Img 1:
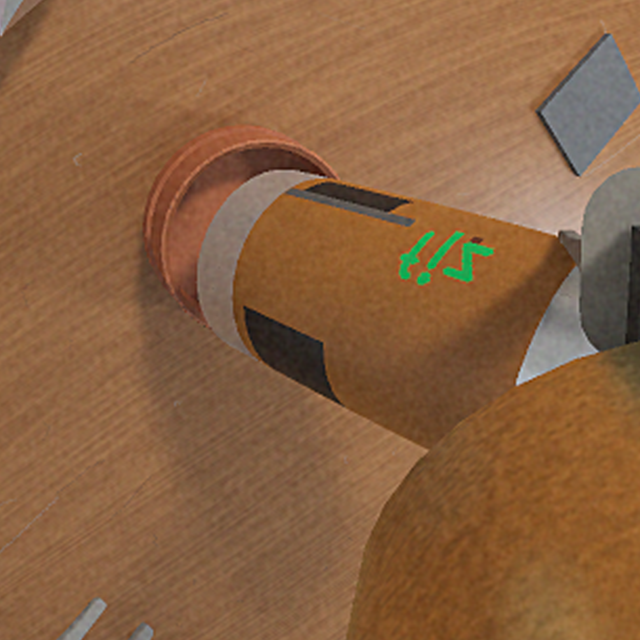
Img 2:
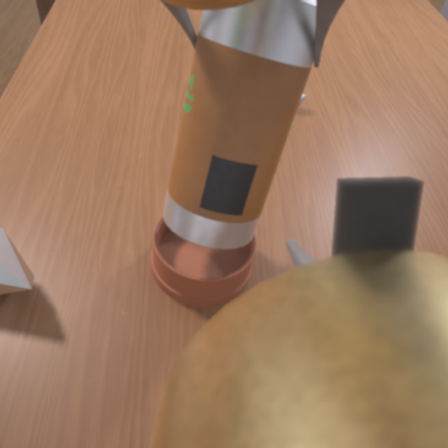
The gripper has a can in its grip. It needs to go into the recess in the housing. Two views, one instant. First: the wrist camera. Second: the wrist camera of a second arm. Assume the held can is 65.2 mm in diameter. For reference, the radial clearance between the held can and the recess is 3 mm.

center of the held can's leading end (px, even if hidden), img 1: [270, 260]
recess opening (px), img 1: [262, 242]
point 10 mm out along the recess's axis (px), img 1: [270, 249]
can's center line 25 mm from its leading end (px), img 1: [319, 279]
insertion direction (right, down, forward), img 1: [-0.58, -0.40, 0.71]
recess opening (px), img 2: [205, 237]
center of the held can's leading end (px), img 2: [208, 224]
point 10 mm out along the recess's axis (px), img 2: [206, 228]
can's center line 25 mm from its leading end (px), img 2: [216, 193]
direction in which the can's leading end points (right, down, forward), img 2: [-0.25, 0.82, 0.52]
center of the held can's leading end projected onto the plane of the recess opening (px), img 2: [206, 240]
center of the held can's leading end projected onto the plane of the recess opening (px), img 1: [255, 247]
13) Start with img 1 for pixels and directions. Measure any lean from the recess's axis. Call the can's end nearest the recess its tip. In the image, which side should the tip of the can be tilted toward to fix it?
Right
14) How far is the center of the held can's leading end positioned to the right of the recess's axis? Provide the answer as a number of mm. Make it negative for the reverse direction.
-2.9
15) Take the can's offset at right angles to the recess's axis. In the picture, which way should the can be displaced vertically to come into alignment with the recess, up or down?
Up
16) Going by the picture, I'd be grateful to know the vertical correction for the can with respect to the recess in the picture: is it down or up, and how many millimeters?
Up, 1.2 mm
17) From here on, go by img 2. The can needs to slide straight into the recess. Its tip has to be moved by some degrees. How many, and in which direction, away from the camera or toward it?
19 degrees, away from the camera.
